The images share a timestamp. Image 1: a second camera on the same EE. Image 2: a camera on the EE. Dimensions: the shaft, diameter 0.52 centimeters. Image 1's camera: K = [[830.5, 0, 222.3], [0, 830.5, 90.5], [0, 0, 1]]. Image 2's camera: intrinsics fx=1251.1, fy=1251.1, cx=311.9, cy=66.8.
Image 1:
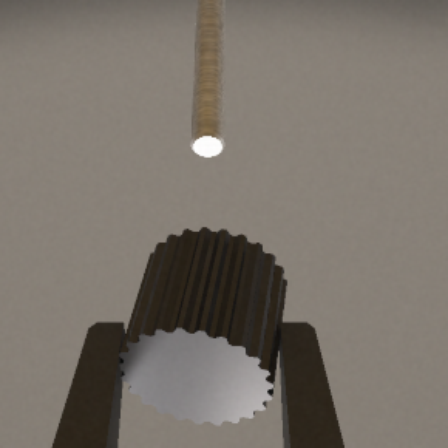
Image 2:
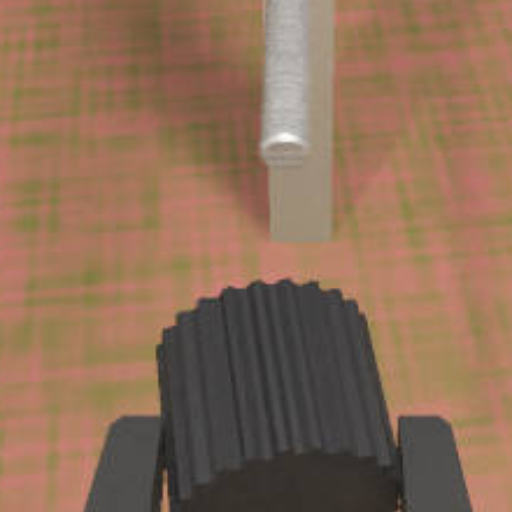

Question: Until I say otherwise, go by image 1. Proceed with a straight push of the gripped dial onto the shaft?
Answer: Not yet. Tilt the gripped dial's rear end 9° right and 3° to the far side, pivoting on its leading end. Shift the gripped dial 1.5 mm left and 0.6 mm to the near side. Then push it straight on.
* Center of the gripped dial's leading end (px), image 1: (216, 277)
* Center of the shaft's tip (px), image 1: (207, 146)
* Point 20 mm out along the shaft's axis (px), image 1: (205, 251)
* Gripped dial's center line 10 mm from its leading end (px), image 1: (203, 341)
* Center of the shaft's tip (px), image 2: (285, 155)
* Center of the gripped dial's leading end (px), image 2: (262, 343)
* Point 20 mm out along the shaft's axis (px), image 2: (281, 313)
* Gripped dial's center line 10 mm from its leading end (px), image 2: (279, 448)
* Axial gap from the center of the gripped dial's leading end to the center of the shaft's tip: 23.7 mm
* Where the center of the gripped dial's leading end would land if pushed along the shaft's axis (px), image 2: (269, 151)
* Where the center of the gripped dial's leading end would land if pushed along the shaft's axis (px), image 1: (217, 149)
